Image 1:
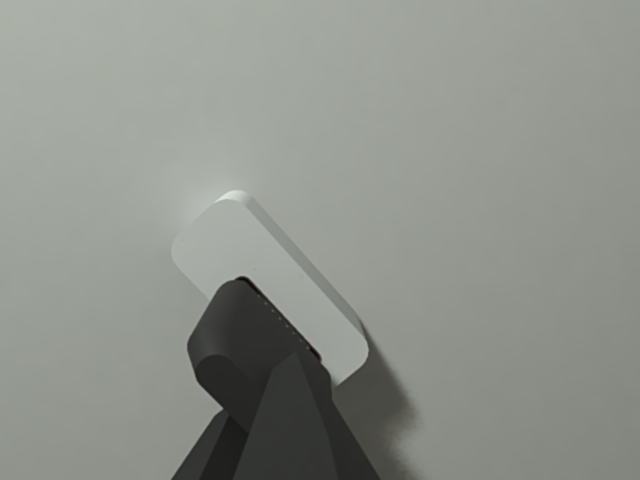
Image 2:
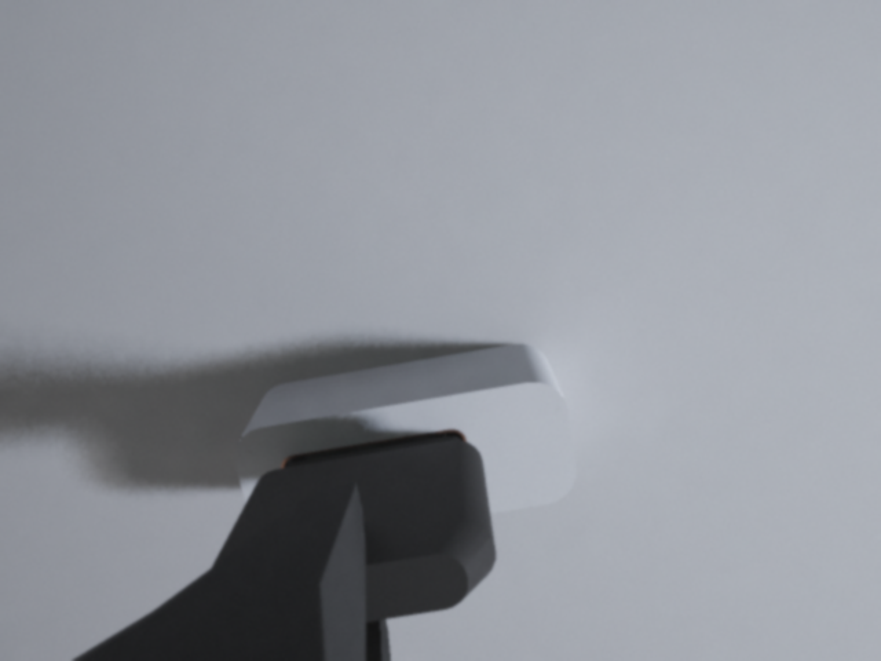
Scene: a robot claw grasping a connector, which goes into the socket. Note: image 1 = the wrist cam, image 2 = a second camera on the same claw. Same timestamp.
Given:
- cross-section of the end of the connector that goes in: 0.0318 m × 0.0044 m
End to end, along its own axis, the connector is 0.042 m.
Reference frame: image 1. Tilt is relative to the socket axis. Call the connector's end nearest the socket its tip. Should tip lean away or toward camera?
away
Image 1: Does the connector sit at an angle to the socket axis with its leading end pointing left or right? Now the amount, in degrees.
2° right
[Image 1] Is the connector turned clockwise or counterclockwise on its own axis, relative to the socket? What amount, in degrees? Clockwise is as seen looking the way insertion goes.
0°
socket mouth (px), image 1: [277, 323]
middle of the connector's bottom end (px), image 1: [277, 326]
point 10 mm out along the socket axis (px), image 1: [276, 338]
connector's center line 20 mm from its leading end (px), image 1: [270, 361]
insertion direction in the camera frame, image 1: [-0.05, -0.20, 0.98]
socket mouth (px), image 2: [373, 456]
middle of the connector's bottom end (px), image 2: [373, 460]
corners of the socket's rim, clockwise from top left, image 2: [282, 459], [460, 429], [465, 454], [288, 483]
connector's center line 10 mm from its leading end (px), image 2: [368, 485]
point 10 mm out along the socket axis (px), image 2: [369, 483]
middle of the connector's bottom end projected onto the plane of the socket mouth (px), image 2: [373, 456]
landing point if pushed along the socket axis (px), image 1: [277, 323]
